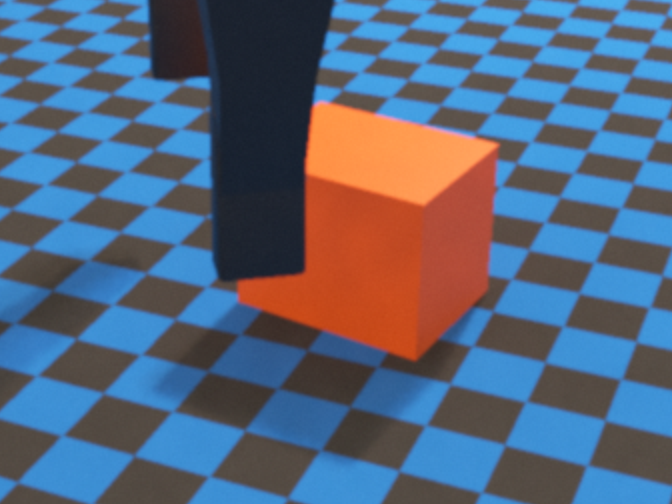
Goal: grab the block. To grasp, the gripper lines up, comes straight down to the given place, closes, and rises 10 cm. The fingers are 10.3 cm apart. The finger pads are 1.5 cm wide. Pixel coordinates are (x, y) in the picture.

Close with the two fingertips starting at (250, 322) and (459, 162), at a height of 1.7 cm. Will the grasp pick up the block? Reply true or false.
true
